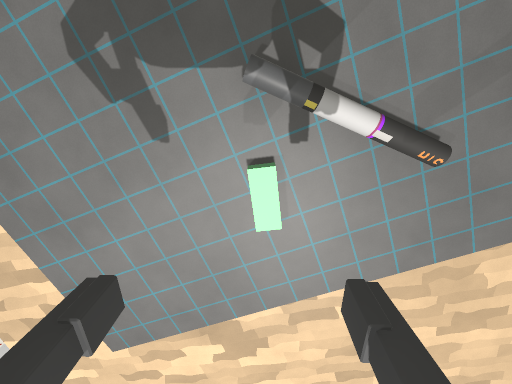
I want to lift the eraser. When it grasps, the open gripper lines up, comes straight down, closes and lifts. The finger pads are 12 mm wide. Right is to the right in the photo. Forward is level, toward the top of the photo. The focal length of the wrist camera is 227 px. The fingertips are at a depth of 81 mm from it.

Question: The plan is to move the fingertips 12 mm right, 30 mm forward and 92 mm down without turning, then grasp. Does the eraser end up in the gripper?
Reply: No
